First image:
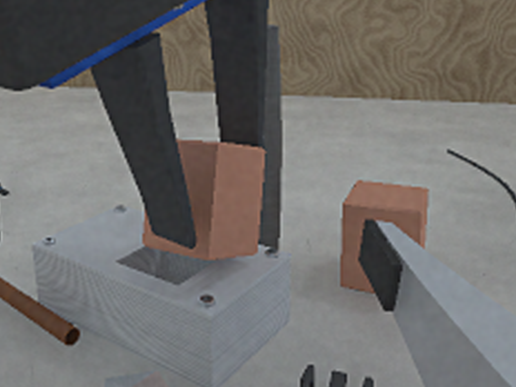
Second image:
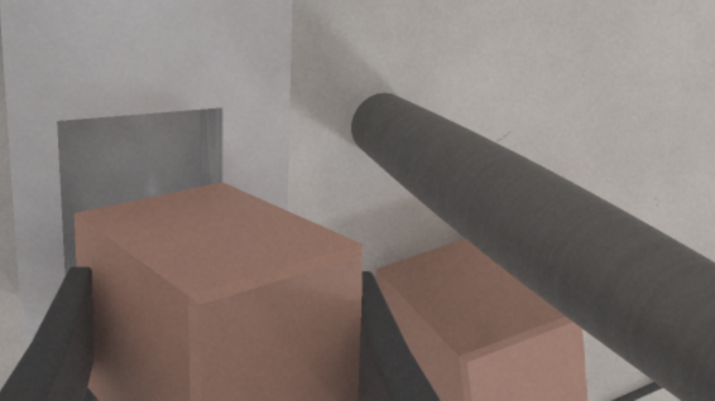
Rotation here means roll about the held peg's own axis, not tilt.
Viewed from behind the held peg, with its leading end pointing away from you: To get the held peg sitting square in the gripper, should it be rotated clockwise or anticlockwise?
clockwise

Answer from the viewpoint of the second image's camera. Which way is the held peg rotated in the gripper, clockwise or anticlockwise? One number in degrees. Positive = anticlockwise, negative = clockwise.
1.7

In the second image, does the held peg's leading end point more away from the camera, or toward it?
away
